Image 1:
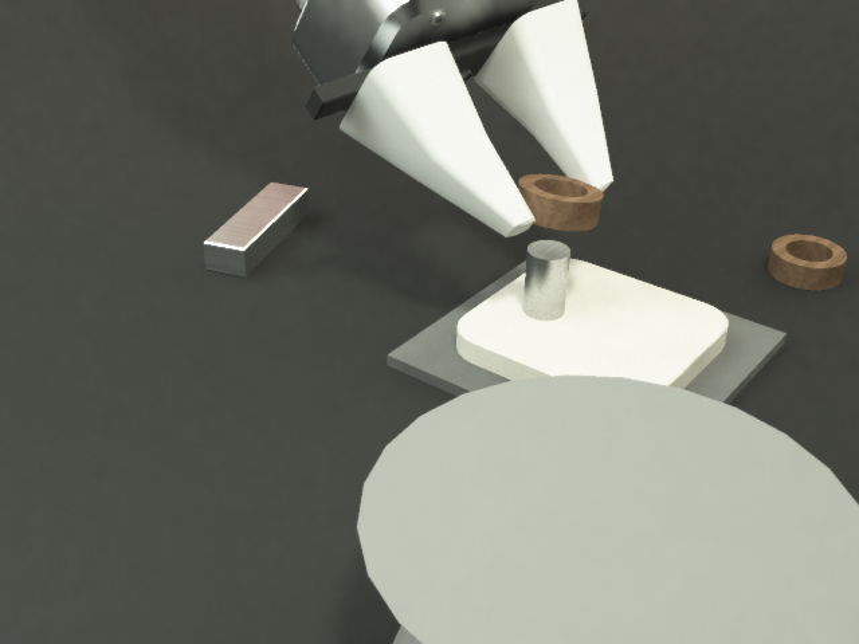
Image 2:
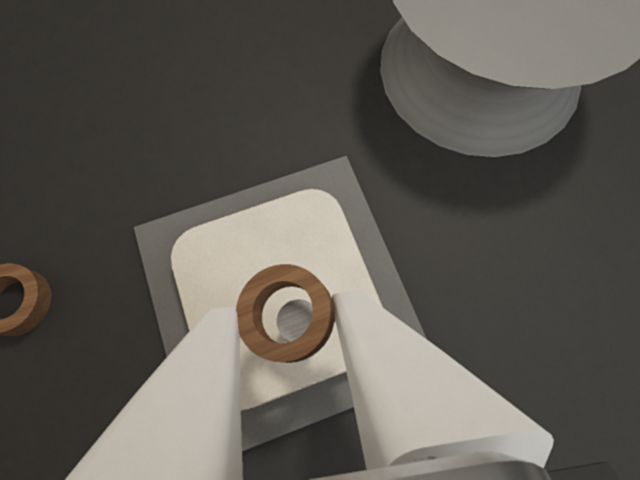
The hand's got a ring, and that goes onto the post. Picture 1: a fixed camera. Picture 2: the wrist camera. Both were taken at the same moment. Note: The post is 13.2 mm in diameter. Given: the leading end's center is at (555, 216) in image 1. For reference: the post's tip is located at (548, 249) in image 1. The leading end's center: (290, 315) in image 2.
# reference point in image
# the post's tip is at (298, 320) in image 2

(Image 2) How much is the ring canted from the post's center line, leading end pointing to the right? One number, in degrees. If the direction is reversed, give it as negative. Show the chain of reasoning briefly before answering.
Leading end at (290, 315)
10 mm back along its center line: (281, 311)
If it were straight, that would be at (287, 309)
The difference has a component of 6.4 px to the left
At about 3.86 px/mm, that's 6.4 / 3.86 = 1.7 mm
Its top leans asin(1.7 / 10) = 10° that way, so its leading end points to the right
Answer: +10
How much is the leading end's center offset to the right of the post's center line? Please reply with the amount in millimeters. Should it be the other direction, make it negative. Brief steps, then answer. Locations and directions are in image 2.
Leading end at (290, 315), post at (298, 320)
Gap along the axis ≈ 10.8 mm
Pushed straight on, it lands at (292, 321)
Its miss has a component of 5.4 px to the left
Scale that way ≈ 3.31 px/mm
Offset = 5.4 / 3.31 = 1.6 mm
Answer: -1.6
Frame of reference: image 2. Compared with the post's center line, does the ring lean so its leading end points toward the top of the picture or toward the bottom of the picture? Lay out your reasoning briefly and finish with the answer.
Leading end at (290, 315)
10 mm back along its center line: (281, 311)
If it were straight, that would be at (287, 309)
The difference has a component of 1.5 px toward the bottom of the picture
At about 3.85 px/mm, that's 1.5 / 3.85 = 0.4 mm
Its top leans asin(0.4 / 10) = 2° that way, so its leading end points toward the top of the picture
Answer: up
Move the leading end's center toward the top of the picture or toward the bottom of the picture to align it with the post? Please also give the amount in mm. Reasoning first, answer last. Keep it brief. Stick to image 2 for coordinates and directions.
Leading end at (290, 315), post at (298, 320)
Gap along the axis ≈ 10.8 mm
Pushed straight on, it lands at (292, 321)
Its miss has a component of 0.9 px toward the bottom of the picture
Scale that way ≈ 3.32 px/mm
Offset = 0.9 / 3.32 = 0.3 mm
Answer: up, 0.3 mm
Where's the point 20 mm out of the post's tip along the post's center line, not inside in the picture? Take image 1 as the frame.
(554, 189)
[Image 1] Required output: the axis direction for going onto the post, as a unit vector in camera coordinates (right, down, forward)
[-0.02, 0.85, 0.53]
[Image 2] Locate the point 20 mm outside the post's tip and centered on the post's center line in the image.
(293, 308)
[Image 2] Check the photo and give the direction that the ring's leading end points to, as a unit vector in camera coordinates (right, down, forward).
[0.17, 0.28, 0.94]
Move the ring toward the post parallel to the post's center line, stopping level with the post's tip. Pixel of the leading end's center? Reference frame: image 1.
(552, 248)
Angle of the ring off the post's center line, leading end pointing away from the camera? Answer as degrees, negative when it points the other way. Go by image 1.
-8
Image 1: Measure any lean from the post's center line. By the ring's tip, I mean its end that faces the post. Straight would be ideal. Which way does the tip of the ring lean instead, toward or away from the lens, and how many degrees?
Toward the lens, 8°
